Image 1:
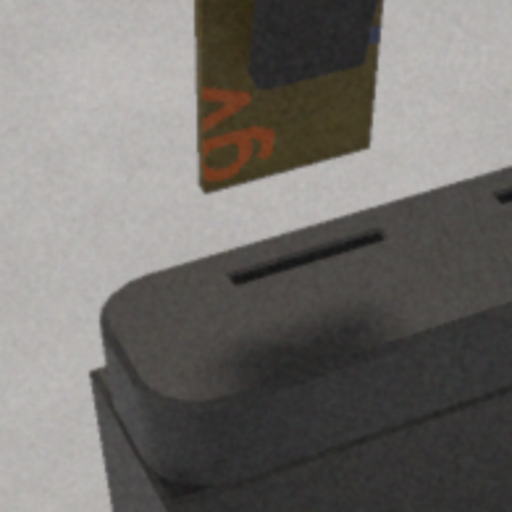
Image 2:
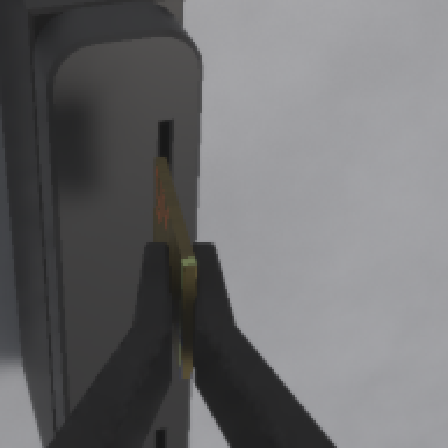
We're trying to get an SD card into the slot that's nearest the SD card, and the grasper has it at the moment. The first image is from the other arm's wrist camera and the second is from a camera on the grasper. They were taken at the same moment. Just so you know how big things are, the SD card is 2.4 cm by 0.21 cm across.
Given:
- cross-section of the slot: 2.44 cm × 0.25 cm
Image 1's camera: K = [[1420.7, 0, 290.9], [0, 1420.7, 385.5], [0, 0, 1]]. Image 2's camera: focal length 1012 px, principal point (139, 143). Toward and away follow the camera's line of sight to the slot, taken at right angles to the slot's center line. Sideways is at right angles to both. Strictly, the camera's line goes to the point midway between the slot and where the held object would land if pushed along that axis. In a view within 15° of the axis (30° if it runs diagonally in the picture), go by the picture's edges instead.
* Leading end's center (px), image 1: (285, 167)
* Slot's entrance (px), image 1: (308, 255)
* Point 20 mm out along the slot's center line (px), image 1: (305, 138)
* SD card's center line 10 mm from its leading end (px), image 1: (287, 106)
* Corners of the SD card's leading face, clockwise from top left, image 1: (198, 186), (362, 140), (370, 149), (204, 196)
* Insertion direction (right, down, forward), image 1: [0.03, 0.75, 0.66]
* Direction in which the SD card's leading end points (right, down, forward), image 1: [-0.03, 0.66, 0.75]
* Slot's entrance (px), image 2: (164, 172)
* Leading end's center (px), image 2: (159, 210)
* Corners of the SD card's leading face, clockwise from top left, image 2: (154, 156), (165, 155), (163, 260), (153, 261)
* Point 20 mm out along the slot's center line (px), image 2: (194, 226)
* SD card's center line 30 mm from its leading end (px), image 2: (186, 317)
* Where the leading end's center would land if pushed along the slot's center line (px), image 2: (129, 151)
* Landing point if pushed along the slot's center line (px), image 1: (290, 297)
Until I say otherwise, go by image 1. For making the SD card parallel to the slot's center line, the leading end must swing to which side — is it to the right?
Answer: Yes
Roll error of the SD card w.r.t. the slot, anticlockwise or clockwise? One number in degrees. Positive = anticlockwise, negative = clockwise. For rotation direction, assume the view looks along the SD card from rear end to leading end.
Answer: 0
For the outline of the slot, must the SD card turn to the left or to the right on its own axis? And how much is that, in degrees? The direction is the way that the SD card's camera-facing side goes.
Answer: 0°
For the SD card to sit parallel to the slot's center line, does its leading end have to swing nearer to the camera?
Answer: Yes
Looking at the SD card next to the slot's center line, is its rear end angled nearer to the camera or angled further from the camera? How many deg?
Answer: Nearer, 7°
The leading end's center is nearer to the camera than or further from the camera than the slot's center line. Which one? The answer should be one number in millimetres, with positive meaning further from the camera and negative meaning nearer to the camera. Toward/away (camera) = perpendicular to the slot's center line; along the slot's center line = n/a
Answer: -9.7
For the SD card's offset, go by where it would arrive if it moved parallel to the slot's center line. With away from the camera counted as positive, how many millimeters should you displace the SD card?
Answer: 9.7 mm
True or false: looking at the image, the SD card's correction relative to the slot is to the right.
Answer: True
